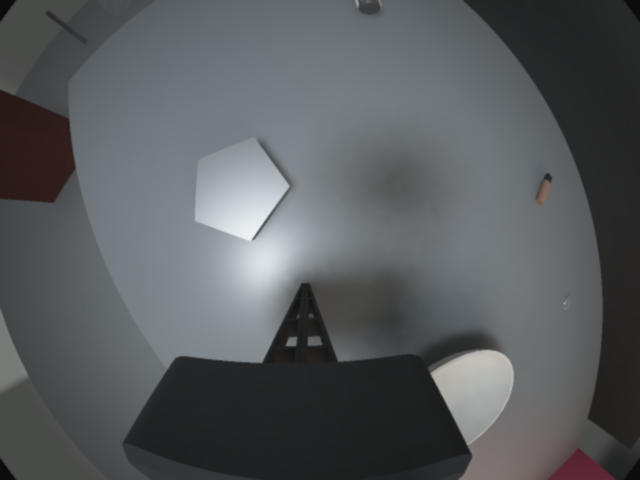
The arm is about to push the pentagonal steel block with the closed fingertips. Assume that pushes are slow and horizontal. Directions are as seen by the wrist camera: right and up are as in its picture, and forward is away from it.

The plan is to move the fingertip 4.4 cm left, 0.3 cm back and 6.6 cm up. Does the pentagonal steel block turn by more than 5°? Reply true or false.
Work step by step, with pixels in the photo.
The push goes from (306, 289) to (247, 202).
In the photo, it goes mostly up.
The center of mass is at (237, 188).
The push's line passes through the center of mass.
Pushing up, through the center of mass, slides it with almost no turn.
Answer: false

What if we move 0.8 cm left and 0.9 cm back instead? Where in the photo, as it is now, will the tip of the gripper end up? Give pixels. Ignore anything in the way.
(293, 292)
